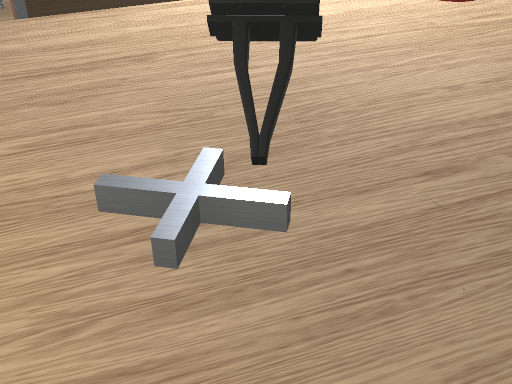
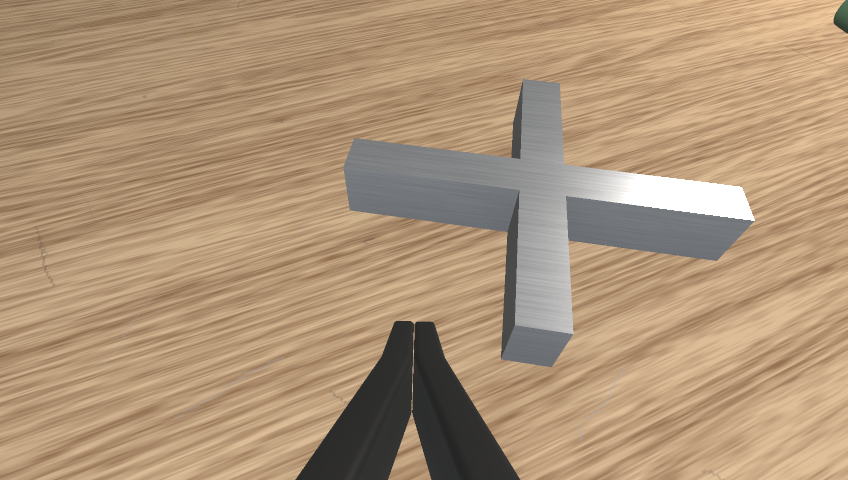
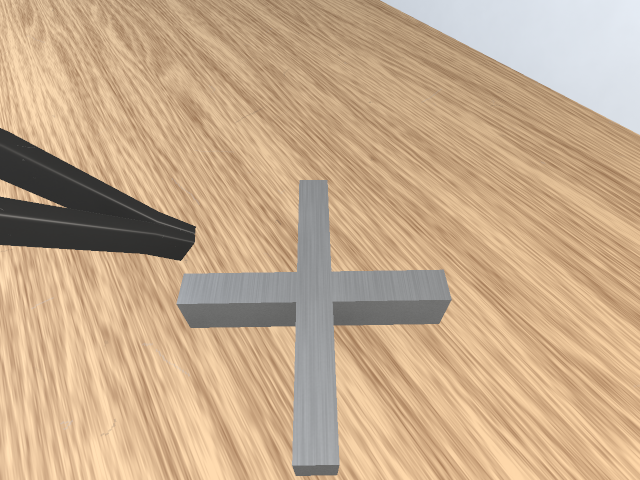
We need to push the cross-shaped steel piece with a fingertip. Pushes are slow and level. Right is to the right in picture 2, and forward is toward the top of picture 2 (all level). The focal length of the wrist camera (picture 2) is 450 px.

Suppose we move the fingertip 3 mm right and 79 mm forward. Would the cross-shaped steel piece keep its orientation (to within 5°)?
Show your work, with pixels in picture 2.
The push goes from (413, 349) to (424, 159).
In picture 2, it goes mostly up.
The center of mass is at (535, 199).
The push's line passes left of the center of mass.
Pushing up, left of the center of mass, turns it clockwise.
Answer: No.

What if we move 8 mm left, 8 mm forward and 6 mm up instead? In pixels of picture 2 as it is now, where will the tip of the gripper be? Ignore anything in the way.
(386, 314)
